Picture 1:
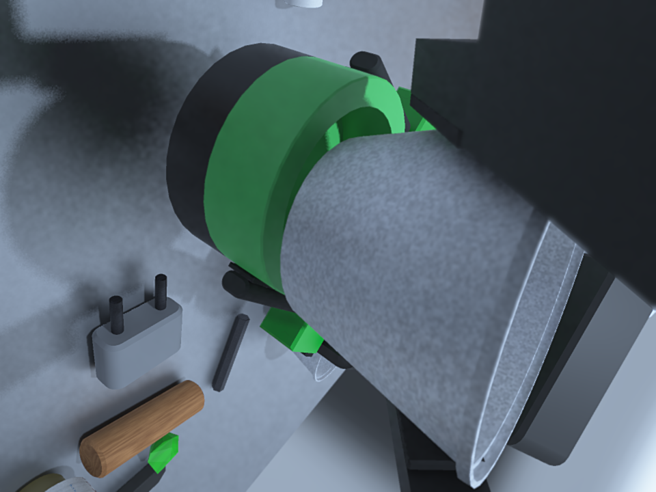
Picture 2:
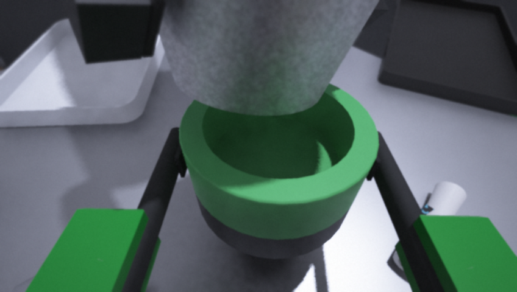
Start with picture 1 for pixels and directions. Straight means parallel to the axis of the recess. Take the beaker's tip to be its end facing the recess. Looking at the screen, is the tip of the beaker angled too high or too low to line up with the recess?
Too low
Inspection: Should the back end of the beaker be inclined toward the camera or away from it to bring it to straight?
The back end should be inclined 7° away from the camera.
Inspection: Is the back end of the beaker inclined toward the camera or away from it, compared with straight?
The back end is inclined 7° toward the camera.
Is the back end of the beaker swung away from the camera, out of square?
No
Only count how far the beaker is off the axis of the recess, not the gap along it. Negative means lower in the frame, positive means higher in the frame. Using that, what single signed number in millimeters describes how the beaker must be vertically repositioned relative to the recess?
+7.7 mm
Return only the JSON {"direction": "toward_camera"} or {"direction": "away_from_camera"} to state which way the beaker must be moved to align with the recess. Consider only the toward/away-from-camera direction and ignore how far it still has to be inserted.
{"direction": "away_from_camera"}
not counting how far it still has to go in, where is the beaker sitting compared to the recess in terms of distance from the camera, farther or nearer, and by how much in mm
nearer, 8.7 mm
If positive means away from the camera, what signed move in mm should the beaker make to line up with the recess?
+8.7 mm
